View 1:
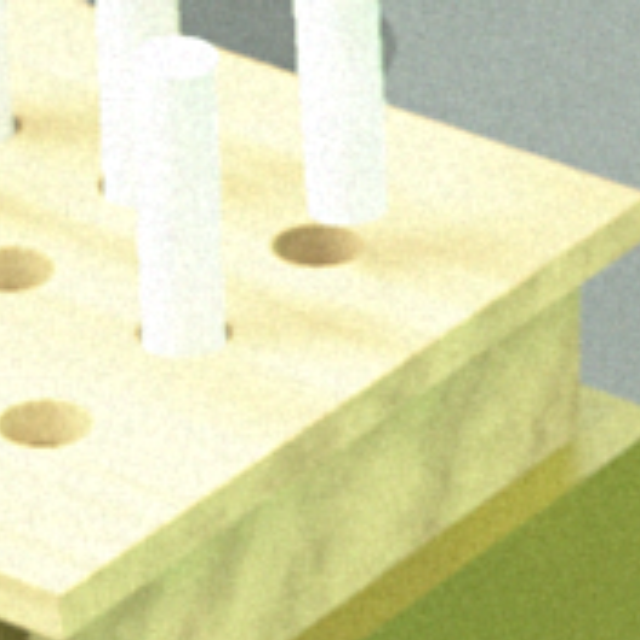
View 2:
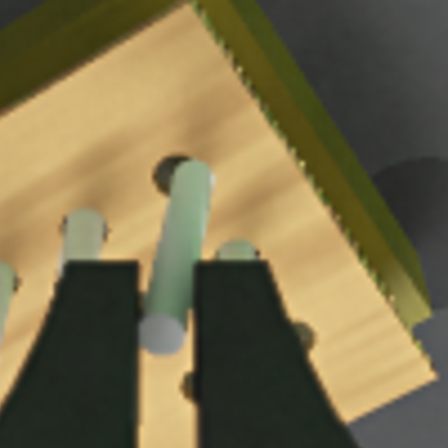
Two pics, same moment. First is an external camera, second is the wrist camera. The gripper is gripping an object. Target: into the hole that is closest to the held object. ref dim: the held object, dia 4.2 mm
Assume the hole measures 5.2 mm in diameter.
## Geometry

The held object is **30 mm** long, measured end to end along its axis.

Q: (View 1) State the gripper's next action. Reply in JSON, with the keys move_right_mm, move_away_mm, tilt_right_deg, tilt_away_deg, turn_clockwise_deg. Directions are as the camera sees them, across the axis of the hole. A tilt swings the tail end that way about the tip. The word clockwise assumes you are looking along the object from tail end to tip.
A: {"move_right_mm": -1.7, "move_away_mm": 1.2, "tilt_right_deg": 2, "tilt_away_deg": -4, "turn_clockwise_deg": 0}
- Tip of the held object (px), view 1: [349, 207]
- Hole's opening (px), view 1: [317, 245]
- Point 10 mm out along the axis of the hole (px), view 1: [314, 80]
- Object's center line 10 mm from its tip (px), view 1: [338, 35]
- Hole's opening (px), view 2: [177, 176]
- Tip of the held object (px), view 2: [194, 178]
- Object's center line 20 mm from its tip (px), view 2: [173, 275]
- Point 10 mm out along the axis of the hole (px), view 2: [175, 220]
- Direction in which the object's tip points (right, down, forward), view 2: [0.11, -0.51, 0.85]
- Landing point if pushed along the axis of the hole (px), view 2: [194, 166]
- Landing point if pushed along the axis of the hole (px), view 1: [350, 256]

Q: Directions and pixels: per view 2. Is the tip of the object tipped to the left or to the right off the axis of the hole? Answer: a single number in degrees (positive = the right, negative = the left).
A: +4.5

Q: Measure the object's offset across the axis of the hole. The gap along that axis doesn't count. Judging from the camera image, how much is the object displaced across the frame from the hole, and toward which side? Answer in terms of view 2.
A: 1.7 mm toward the right

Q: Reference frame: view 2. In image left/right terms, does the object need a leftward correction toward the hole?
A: Yes
